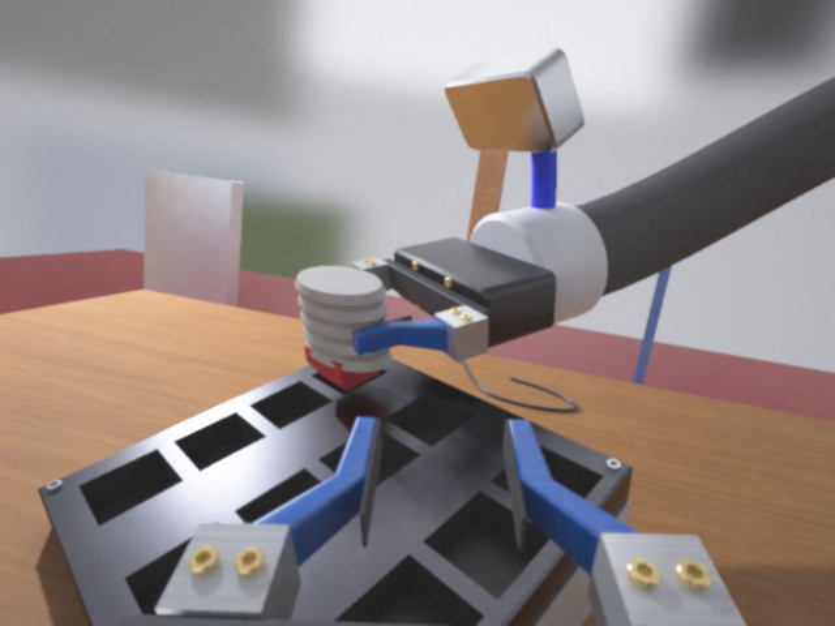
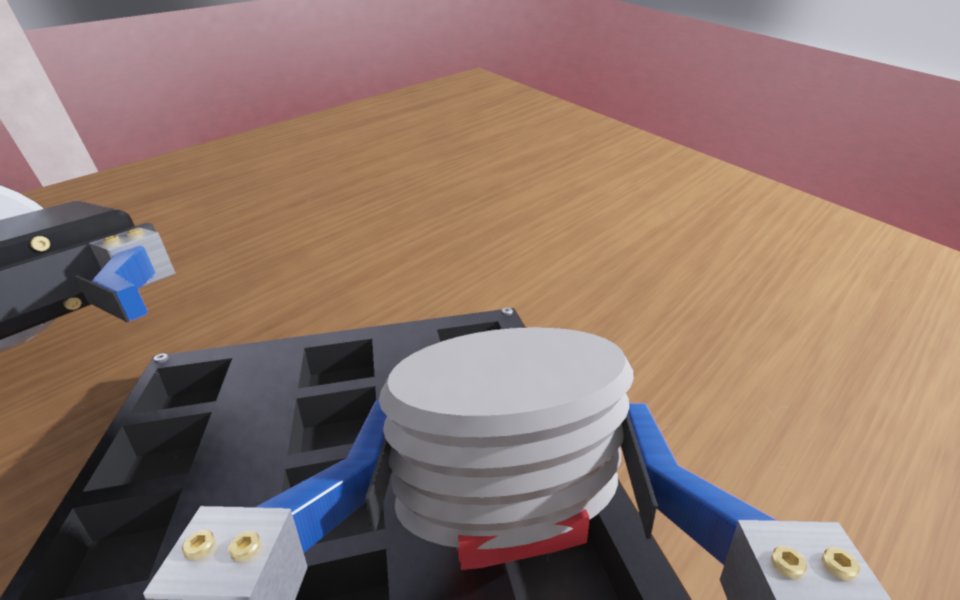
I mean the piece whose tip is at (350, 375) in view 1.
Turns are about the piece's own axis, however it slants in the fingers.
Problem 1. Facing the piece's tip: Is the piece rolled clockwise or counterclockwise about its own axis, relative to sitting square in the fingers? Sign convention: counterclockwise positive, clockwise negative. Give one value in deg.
-14.7
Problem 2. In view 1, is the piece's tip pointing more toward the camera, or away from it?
away
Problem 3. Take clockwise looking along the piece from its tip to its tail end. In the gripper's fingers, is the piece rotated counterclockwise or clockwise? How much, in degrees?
clockwise, 14.7°
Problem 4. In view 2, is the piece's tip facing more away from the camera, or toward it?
away
